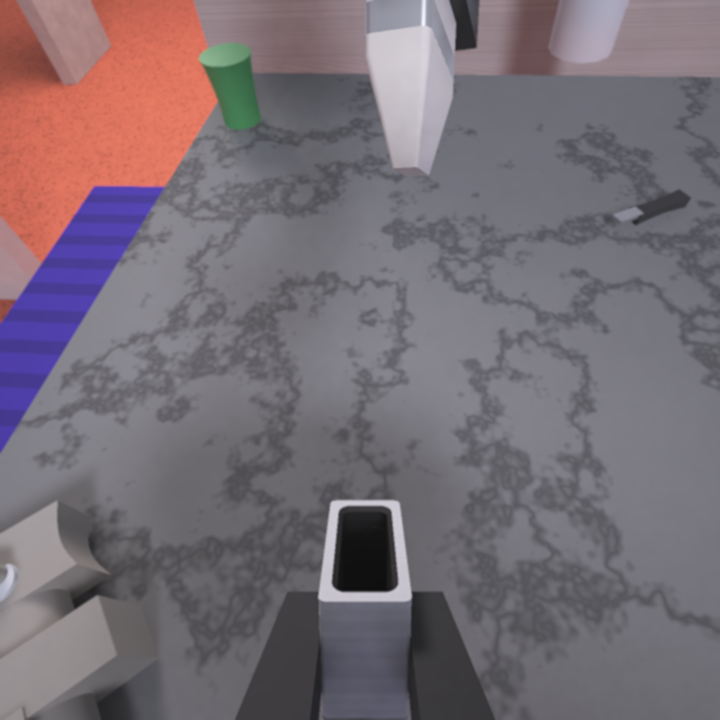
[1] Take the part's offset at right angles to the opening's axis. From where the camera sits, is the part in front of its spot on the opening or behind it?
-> behind
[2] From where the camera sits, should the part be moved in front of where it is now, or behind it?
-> in front
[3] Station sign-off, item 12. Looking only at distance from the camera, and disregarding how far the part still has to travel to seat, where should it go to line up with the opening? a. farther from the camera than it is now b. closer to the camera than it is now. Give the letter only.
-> b
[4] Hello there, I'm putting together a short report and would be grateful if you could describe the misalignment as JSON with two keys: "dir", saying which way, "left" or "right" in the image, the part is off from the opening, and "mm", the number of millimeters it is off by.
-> {"dir": "right", "mm": 7.3}
